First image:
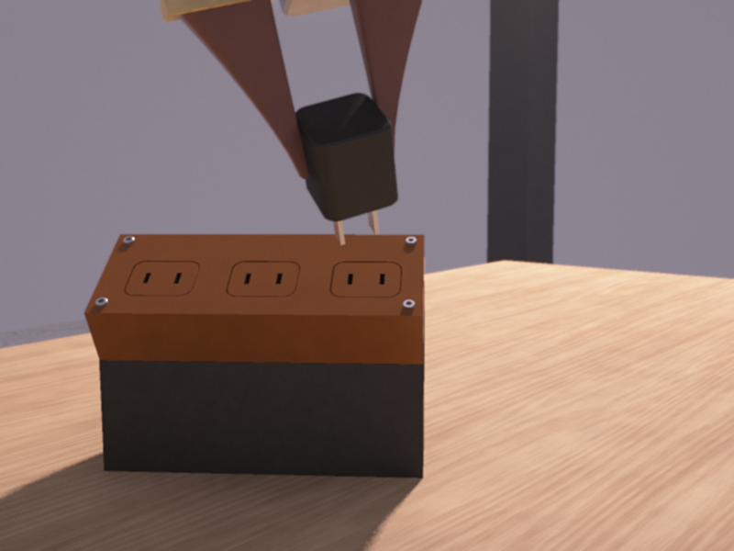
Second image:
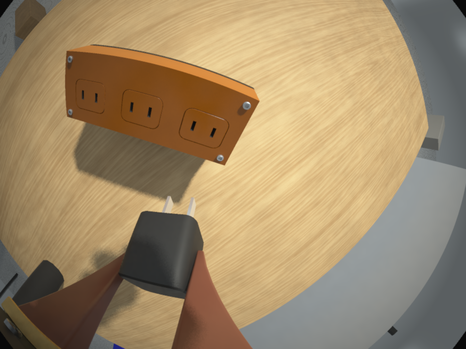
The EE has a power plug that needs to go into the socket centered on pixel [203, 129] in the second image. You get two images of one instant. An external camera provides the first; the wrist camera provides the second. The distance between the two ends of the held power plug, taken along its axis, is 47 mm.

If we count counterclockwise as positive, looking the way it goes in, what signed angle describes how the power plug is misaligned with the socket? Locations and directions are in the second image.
24°
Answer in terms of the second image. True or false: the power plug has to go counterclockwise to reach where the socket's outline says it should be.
False.
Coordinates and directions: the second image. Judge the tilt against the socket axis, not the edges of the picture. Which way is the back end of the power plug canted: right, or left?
It's canted left.
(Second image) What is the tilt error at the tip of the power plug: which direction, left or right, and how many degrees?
Right, 3°
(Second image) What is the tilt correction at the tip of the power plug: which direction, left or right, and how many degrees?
Left, 3°
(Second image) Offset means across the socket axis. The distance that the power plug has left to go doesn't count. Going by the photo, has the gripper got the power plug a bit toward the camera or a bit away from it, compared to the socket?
A bit away from the camera, 21.8 mm.
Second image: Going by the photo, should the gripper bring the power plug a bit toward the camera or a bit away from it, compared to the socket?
A bit toward the camera, 21.8 mm.
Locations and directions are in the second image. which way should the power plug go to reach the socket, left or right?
right
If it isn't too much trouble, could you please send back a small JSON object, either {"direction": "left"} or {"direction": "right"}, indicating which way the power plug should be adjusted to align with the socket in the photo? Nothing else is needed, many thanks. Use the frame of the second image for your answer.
{"direction": "right"}
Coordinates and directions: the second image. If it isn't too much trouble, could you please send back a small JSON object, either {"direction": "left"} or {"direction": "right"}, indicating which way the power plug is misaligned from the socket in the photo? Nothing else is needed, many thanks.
{"direction": "left"}
